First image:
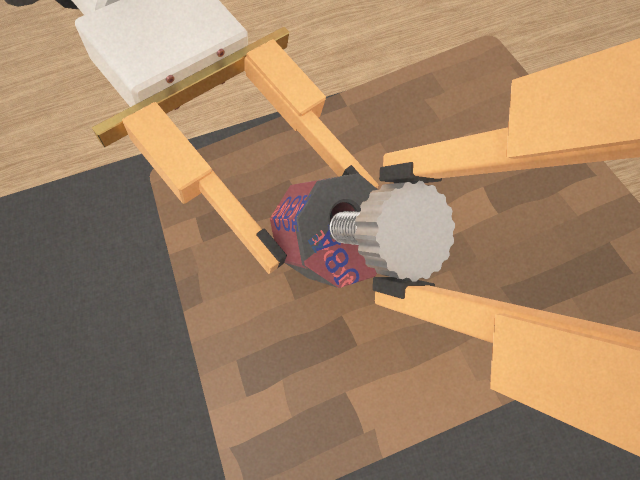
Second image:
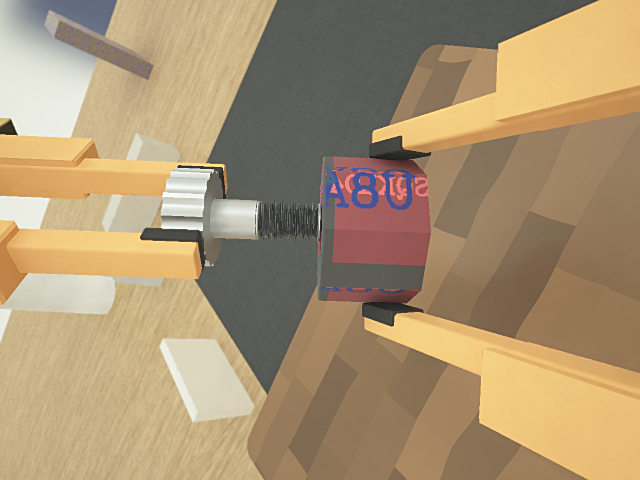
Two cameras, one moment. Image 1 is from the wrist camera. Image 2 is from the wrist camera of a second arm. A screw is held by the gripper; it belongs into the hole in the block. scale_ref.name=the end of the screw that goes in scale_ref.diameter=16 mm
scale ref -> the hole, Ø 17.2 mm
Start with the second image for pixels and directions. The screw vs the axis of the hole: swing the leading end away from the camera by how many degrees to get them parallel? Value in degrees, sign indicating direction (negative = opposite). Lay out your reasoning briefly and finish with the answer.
If it were straight, the screw would be seen about 88° from end-on
It's seen about 88° from end-on
Its rear end leans 88 - 88 = 0°
Answer: 0
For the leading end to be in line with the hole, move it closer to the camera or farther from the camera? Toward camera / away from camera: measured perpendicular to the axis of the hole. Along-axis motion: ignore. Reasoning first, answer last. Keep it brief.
The second image: leading end at (320, 222), hole at (320, 232)
The first image: leading end at (342, 227), hole at (346, 218)
Let g be the gap along the axis, d the offset away from the second image's camera, and s the offset downward in the second image
s ≈ -4.1 mm
In the second image it looks 0.2 mm out along the axis: 1.0 g + 0.03 d = 0.2
In the first image it looks 4.2 mm across the axis (down is positive): 0.82 d - 0.57 s = 4.2
Solving: g = 0.1 mm, d = 2.3 mm
Answer: closer
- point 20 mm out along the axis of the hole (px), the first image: (368, 219)
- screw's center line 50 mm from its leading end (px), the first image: (406, 230)
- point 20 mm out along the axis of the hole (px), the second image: (270, 230)
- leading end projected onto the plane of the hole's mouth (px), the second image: (320, 222)
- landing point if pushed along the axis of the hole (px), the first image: (342, 227)
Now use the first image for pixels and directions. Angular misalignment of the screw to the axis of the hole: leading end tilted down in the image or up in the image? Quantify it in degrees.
0°
